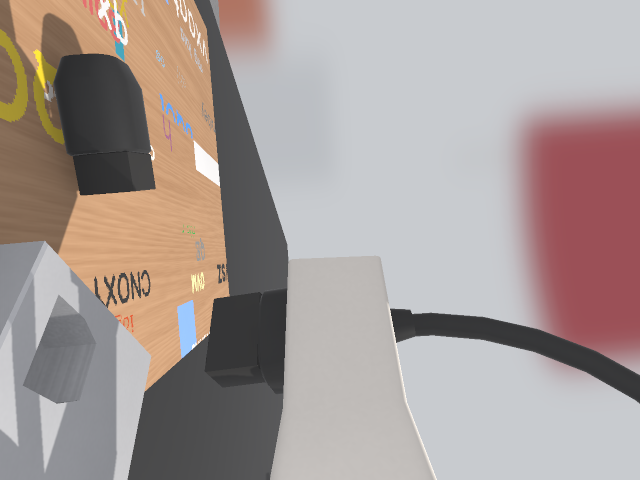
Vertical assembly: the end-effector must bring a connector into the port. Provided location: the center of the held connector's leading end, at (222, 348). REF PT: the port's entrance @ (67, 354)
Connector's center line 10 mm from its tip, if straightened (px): (270, 343)
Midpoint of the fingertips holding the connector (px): (334, 313)
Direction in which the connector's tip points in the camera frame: [-0.98, 0.15, 0.08]

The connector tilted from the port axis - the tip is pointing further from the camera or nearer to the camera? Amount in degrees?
Further, 7.8 degrees

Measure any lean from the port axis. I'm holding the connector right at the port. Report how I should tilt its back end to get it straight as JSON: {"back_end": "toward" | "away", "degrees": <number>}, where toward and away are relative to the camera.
{"back_end": "away", "degrees": 7.8}

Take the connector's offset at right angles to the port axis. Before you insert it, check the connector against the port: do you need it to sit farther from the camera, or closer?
Closer
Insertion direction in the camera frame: [-1.00, 0.09, -0.04]

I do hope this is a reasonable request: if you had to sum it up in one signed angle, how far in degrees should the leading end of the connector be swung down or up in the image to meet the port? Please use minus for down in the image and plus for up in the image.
+1.9°
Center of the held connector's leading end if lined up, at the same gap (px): (206, 341)
